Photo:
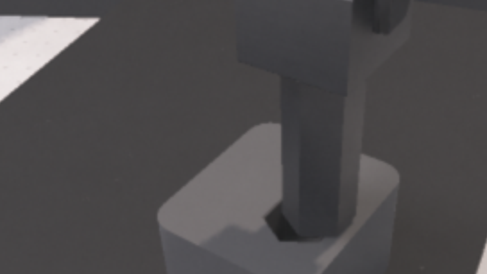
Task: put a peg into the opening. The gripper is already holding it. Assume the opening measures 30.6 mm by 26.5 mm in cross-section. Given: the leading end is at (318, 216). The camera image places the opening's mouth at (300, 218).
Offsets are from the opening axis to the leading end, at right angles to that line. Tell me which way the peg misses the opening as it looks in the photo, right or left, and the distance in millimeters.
Right, 7.3 millimeters
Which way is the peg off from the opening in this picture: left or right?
right
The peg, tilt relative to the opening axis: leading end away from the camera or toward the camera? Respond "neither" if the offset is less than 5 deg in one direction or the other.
neither
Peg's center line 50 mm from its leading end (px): (321, 114)
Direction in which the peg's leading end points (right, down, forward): [0.07, 0.73, 0.68]
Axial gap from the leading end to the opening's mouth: 1.4 mm
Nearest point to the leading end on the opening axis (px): (300, 216)
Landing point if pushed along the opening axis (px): (318, 219)
